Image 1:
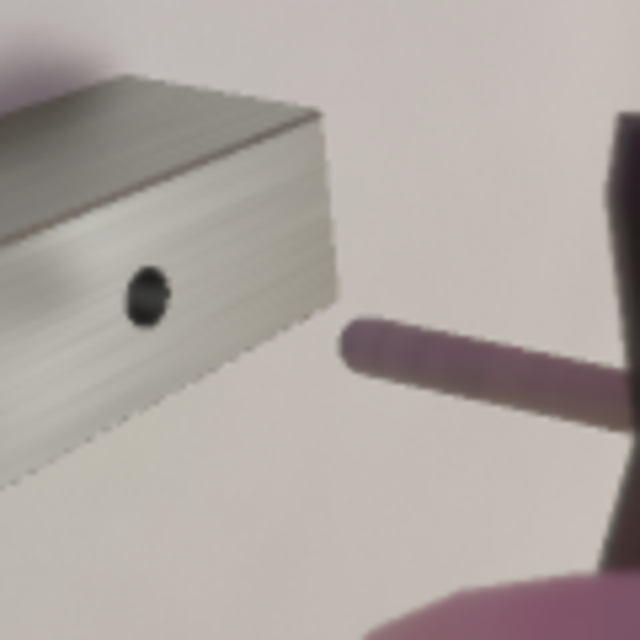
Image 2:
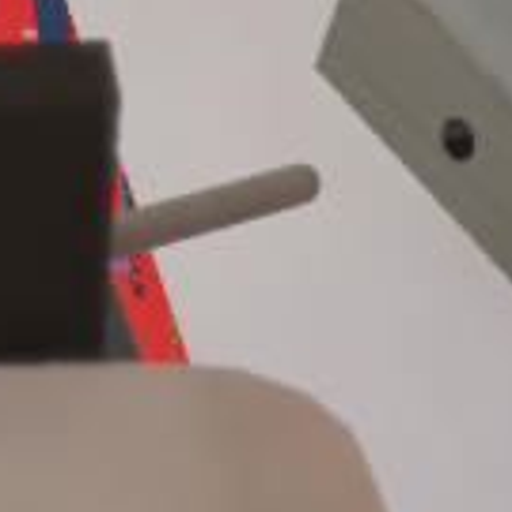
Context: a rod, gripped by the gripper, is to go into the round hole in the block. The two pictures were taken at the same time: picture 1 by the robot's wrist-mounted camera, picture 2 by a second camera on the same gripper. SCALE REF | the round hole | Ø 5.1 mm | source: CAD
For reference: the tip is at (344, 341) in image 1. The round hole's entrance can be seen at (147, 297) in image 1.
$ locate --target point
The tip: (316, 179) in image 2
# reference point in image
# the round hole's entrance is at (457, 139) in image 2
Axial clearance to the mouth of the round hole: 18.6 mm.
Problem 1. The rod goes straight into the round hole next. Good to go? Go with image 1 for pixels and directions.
Yes. It's lined up and straight, so push it straight in.

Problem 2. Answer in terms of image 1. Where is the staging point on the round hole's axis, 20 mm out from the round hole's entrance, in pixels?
(358, 345)

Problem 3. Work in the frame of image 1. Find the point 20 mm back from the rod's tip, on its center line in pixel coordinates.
(573, 390)

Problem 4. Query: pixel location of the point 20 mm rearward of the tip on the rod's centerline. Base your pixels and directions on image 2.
(152, 226)

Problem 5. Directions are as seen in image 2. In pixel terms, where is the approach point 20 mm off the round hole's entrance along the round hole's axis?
(306, 182)

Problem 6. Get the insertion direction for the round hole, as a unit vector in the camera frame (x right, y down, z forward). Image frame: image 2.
[0.92, -0.28, 0.28]

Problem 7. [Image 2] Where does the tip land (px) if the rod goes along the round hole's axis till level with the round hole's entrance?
(457, 139)

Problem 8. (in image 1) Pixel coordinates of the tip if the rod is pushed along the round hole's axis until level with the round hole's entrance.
(148, 296)

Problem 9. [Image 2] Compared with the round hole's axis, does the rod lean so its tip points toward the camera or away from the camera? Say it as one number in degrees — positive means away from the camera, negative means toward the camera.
0
